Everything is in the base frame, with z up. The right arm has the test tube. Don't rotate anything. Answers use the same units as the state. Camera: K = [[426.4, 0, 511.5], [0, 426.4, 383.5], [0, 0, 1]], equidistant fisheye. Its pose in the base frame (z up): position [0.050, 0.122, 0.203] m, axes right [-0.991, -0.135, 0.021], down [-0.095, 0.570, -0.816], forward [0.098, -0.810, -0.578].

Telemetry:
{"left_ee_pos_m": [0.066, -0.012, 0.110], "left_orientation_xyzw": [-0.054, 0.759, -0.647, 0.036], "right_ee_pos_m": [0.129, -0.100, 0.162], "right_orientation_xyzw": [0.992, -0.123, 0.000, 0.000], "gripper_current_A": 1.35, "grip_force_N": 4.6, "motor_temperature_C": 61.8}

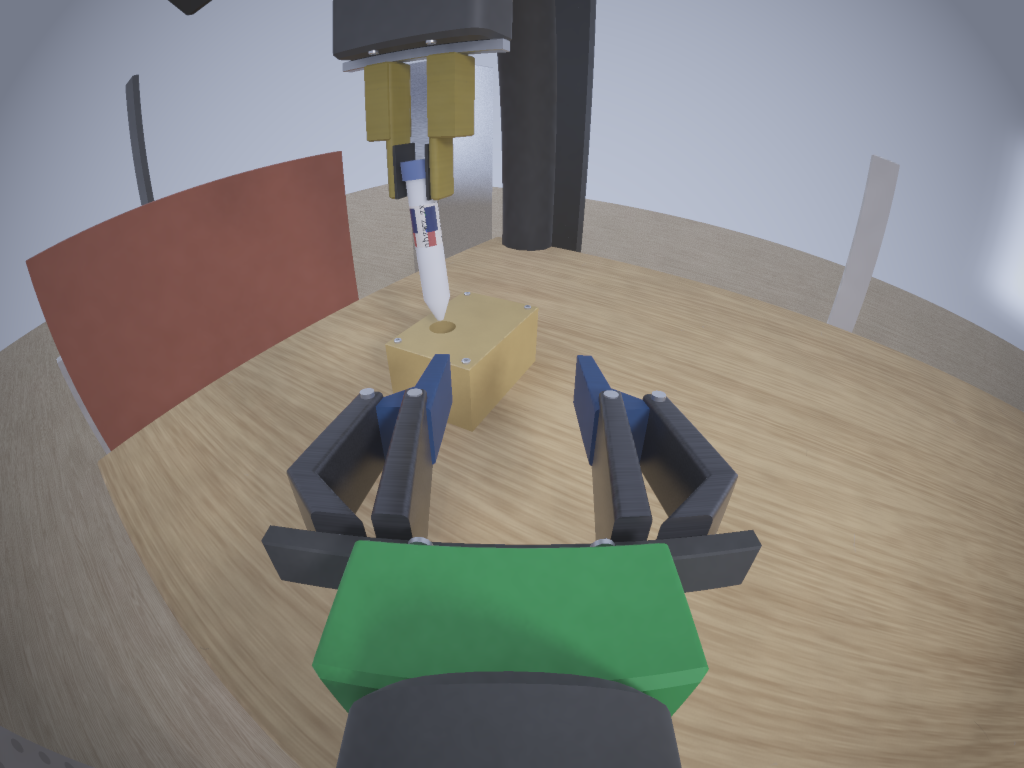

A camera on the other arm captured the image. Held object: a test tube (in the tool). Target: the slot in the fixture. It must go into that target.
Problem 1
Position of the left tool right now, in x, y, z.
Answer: [0.066, -0.012, 0.110]

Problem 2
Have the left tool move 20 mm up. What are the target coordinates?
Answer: [0.066, -0.012, 0.130]

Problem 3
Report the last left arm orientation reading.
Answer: [-0.054, 0.759, -0.647, 0.036]
